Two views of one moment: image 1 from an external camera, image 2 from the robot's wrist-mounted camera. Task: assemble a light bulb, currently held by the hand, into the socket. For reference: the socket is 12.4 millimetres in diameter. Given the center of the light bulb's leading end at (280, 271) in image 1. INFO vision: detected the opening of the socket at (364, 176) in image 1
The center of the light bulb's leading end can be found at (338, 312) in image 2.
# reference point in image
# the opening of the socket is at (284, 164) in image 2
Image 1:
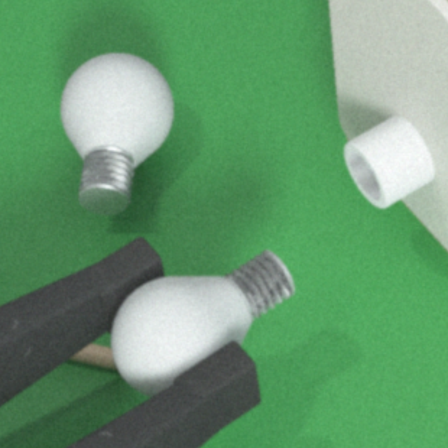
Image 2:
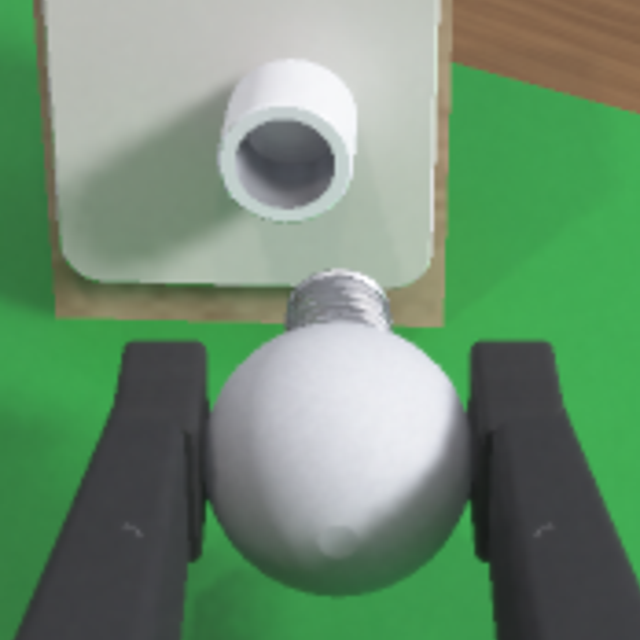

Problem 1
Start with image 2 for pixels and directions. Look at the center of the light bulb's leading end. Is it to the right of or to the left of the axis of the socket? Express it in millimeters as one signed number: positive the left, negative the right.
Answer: -8.2
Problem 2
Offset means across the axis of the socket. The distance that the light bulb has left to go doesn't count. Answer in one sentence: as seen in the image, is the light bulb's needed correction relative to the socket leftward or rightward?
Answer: Its needed correction is leftward.
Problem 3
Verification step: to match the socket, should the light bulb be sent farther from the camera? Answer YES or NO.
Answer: NO
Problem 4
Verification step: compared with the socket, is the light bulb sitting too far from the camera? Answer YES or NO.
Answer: YES
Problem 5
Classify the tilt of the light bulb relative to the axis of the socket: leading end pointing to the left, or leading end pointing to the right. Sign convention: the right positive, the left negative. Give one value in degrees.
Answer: -3
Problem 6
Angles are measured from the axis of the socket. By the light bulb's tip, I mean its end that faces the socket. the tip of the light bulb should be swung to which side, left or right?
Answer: right
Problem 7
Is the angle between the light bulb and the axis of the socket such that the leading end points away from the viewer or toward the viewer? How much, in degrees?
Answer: 0°
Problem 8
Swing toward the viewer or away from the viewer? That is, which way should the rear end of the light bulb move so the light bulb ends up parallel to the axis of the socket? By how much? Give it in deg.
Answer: 0°
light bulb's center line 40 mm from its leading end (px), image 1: (125, 371)
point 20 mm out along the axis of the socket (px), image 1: (289, 219)
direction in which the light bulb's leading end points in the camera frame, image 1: [0.77, -0.50, 0.40]
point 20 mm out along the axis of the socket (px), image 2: (272, 243)
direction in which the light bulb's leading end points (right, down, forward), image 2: [0.00, -0.45, 0.90]
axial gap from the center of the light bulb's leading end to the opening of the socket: 27.9 mm
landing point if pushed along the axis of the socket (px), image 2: (348, 195)
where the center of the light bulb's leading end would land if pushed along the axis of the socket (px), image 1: (385, 209)
